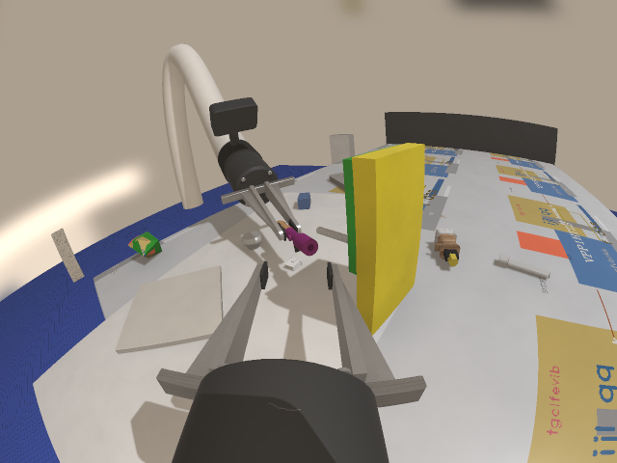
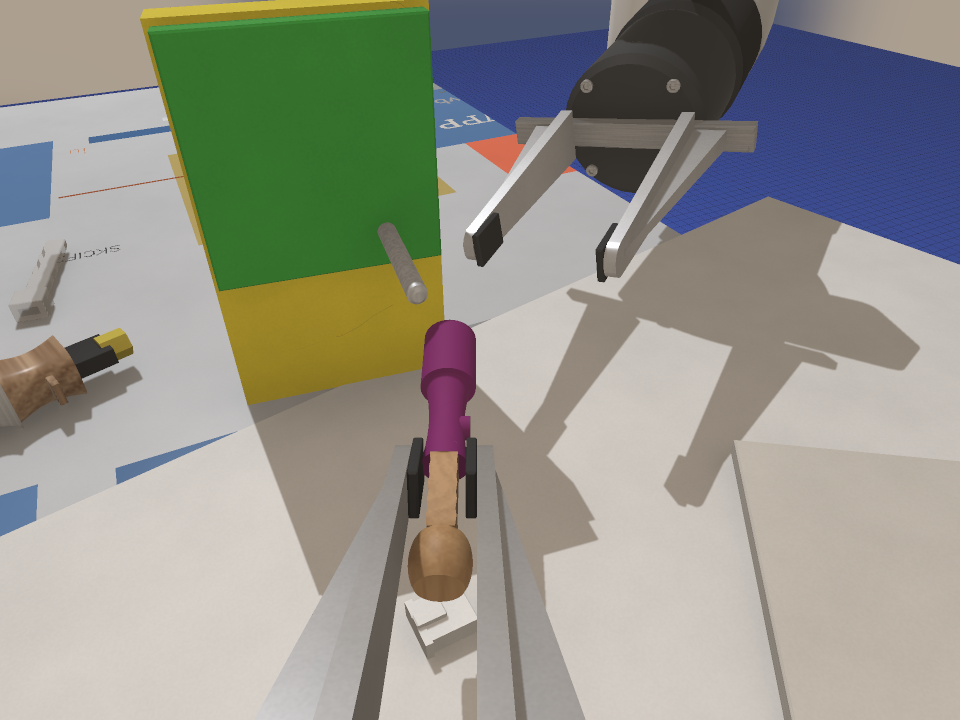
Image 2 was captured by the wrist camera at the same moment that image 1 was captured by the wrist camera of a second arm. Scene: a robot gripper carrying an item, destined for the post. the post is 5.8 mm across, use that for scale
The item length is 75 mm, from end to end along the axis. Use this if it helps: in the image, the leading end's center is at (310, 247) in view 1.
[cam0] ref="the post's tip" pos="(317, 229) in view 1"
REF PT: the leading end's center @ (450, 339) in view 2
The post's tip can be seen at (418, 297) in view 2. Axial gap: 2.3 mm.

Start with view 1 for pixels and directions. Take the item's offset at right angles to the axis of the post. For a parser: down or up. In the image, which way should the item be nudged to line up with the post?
up

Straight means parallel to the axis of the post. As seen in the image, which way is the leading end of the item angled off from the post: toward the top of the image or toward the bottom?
bottom

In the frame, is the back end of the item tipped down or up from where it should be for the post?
up

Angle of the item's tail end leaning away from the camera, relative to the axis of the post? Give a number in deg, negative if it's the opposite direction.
17

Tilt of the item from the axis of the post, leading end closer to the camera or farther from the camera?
closer

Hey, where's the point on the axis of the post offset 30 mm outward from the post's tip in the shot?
(292, 221)

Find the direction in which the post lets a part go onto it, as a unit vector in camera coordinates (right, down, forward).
[0.70, 0.24, -0.67]

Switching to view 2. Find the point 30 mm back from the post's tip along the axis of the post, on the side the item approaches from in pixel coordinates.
(450, 361)

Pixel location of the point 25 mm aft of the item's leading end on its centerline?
(447, 403)

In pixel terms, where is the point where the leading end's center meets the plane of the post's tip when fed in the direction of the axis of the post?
(448, 334)

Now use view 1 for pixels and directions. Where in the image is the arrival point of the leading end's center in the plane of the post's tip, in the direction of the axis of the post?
(312, 248)
